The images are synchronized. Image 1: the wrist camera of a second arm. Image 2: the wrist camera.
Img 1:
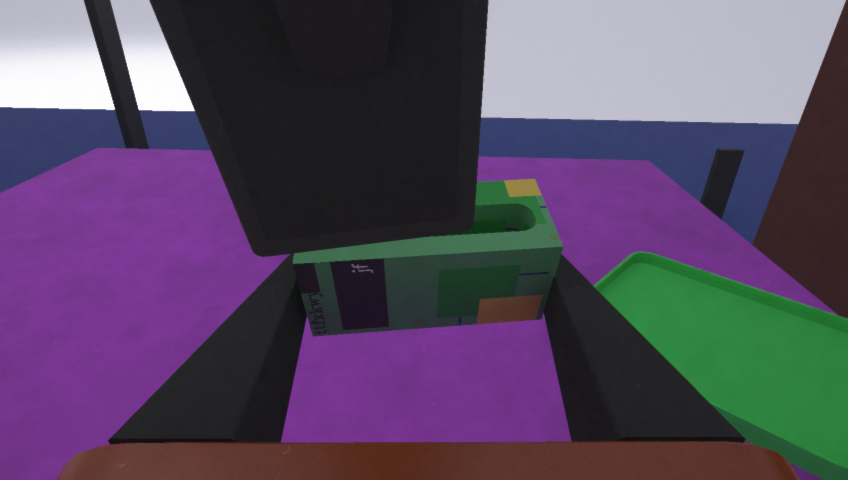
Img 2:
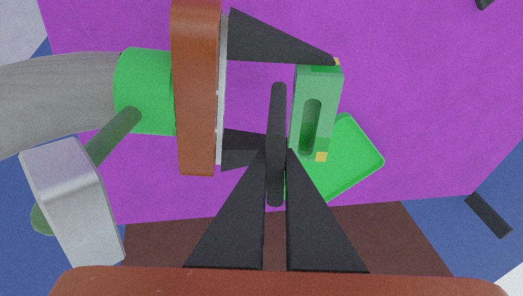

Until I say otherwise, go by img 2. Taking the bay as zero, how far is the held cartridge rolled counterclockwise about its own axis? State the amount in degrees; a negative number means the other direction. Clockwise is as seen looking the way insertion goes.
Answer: 3
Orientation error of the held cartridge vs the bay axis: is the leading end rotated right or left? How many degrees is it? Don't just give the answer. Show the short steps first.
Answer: Leading end at (278, 116)
50 mm back along its center line: (275, 162)
If it were straight, that would be at (276, 165)
The difference has a component of 0.4 px left
At about 1.78 px/mm, that's 0.4 / 1.78 = 0.2 mm
Its tail end leans asin(0.2 / 50) = 0° that way
Final answer: 0°
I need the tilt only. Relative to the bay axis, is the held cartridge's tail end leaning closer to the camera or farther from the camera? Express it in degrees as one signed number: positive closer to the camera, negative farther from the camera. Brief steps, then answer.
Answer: If it were straight, the held cartridge would be seen about 33° from end-on
It's seen about 31° from end-on
Its tail end leans 33 - 31 = 2° closer to the camera, so its leading end points farther from the camera
Final answer: 2
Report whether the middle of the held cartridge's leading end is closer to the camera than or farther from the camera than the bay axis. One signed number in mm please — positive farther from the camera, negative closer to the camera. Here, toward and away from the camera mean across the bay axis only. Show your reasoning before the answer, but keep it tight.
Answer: Img 2: leading end at (278, 116), bay at (308, 129)
Img 1: leading end at (364, 230), bay at (446, 221)
Let g be the gap along the axis, d the offset away from img 2's camera, and s the offset to the right in img 2
s ≈ -21.8 mm
In img 2 it looks -10.9 mm out along the axis: 0.58 g + 0.81 d + 0.06 s = -10.9
In img 1 it looks -19.3 mm across the axis (right is positive): 0.96 d - 0.29 s = -19.3
Solving: g = 20.7 mm, d = -26.7 mm
Final answer: -26.7
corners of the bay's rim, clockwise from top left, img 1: (356, 212), (529, 202), (539, 229), (356, 241)
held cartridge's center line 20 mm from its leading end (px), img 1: (353, 161)
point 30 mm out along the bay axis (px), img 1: (451, 136)
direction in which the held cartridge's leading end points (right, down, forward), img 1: [0.03, 0.70, 0.72]
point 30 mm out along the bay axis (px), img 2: (310, 153)
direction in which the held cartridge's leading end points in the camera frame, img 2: [0.08, -0.61, 0.79]
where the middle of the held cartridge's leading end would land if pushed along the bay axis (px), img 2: (279, 101)
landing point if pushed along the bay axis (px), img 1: (371, 288)
